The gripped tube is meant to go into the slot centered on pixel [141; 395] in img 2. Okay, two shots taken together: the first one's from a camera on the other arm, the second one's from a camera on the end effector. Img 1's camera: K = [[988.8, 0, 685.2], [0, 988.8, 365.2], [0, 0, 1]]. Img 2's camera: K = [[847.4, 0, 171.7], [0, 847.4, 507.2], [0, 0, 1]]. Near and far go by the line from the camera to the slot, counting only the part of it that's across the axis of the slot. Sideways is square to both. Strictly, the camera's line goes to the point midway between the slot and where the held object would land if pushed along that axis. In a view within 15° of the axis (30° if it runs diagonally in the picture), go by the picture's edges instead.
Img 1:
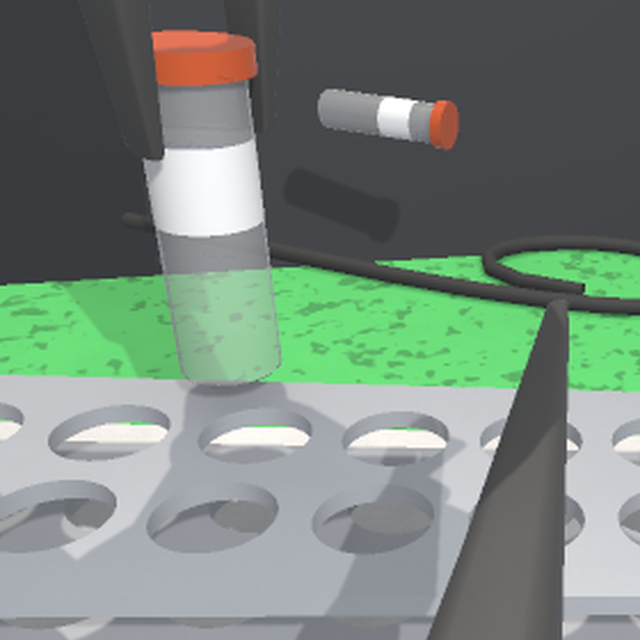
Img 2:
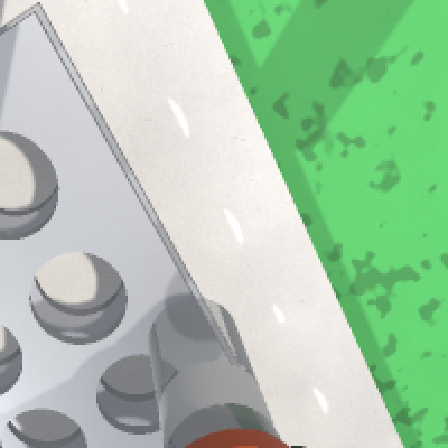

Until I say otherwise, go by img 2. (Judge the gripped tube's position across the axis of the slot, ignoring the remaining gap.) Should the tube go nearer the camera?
No
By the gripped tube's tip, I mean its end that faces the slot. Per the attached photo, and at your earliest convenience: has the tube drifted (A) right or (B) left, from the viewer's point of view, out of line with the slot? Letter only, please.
A
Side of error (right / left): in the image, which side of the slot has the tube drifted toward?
Right
